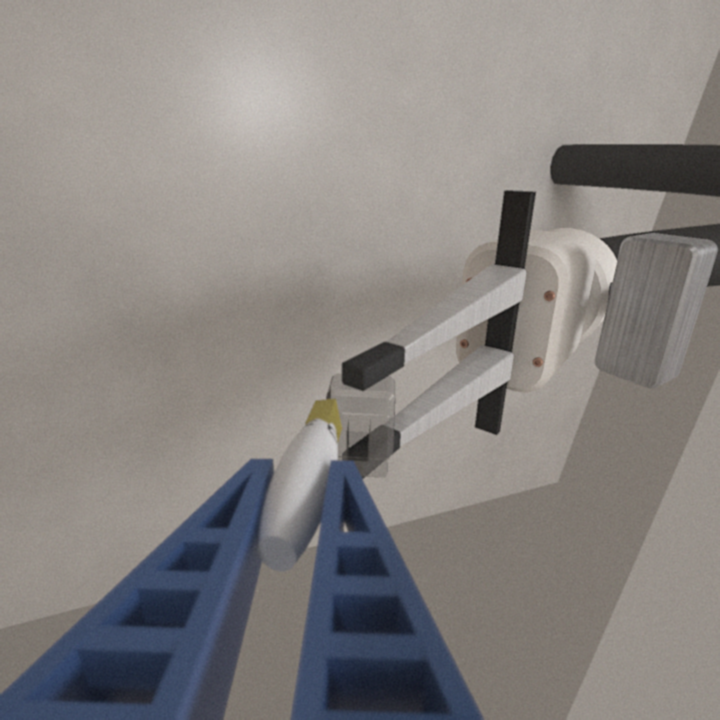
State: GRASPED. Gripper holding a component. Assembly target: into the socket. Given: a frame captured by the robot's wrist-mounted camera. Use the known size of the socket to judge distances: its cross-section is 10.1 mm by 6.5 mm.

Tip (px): (329, 414)
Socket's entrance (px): (357, 446)
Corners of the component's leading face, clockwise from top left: (315, 400), (335, 398), (342, 427), (322, 429)
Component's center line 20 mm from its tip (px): (312, 457)
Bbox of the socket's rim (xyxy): [346, 430, 368, 461]
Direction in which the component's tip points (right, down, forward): [0.13, -0.39, 0.91]
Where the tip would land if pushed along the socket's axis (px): (330, 409)
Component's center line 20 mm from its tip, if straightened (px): (317, 457)

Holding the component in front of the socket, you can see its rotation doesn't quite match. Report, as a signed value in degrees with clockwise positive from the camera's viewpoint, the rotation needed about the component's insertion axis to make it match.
+10 degrees

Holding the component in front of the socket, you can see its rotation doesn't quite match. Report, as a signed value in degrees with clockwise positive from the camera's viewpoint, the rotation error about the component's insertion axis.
-10 degrees

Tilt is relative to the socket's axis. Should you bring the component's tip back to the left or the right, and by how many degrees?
The left, 3°

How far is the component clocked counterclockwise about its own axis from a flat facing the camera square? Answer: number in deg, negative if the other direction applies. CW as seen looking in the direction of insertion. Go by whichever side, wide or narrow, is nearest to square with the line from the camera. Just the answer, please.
29

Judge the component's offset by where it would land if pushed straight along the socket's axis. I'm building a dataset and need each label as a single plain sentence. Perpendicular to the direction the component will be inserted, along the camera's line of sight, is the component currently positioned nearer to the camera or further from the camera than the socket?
It is positioned nearer to the camera.

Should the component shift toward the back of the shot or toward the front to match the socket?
Toward the back

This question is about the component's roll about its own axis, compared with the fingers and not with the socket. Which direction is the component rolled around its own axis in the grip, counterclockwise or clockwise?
Counterclockwise
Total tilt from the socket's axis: 3°
